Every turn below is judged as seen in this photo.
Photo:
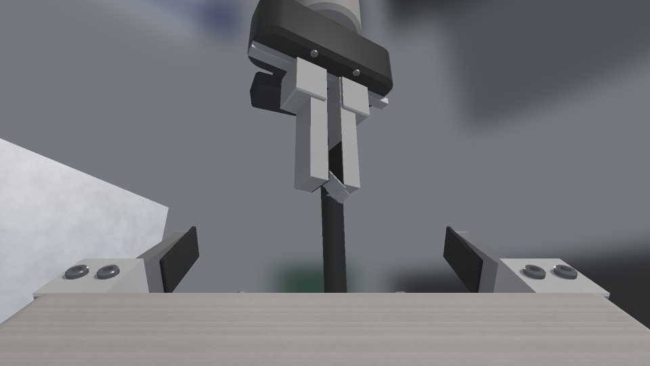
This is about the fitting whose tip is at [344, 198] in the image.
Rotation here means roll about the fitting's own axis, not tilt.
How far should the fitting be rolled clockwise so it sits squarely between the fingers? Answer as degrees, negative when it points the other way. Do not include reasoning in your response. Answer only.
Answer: -23.4
